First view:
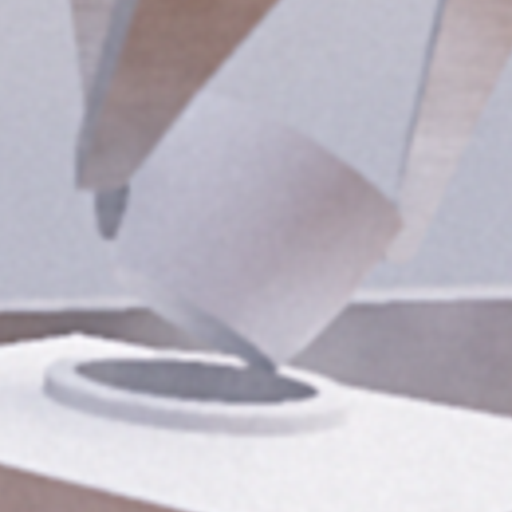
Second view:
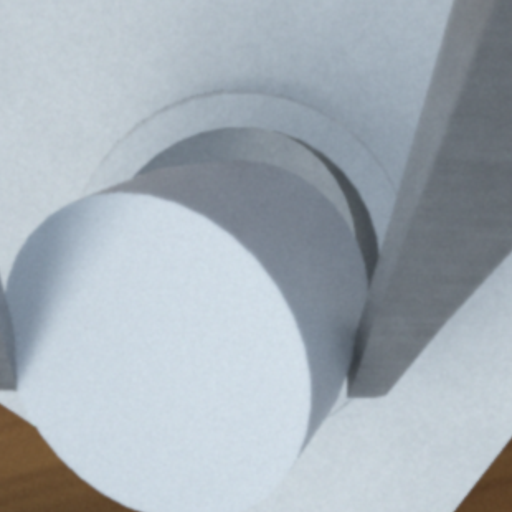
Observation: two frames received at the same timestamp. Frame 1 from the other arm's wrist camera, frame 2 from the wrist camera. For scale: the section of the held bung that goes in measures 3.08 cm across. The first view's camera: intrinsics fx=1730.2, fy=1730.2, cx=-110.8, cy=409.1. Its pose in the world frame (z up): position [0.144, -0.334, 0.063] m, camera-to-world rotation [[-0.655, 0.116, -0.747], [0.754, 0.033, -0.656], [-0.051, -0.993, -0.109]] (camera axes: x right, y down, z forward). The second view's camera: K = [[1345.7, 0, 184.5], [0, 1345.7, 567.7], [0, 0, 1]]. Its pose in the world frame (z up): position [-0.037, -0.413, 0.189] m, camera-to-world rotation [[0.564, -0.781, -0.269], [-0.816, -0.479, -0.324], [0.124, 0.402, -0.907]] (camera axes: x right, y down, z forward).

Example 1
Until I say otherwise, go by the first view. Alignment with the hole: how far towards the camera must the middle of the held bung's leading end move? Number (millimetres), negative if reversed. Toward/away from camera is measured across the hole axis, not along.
0
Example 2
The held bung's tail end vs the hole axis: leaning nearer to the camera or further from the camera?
further
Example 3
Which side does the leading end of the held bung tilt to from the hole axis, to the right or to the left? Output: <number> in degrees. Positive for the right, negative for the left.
-26
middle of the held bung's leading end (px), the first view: [190, 318]
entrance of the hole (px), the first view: [195, 379]
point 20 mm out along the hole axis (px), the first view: [211, 223]
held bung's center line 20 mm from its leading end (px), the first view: [275, 186]
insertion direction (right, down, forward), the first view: [-0.07, 0.98, 0.21]
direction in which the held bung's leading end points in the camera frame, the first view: [-0.54, 0.84, -0.01]
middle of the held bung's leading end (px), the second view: [255, 281]
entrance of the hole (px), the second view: [239, 275]
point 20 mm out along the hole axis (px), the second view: [246, 299]
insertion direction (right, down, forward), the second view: [0.00, -0.32, 0.95]
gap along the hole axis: 8 mm
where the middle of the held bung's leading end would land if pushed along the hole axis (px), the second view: [251, 272]
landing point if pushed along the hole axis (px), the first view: [184, 378]
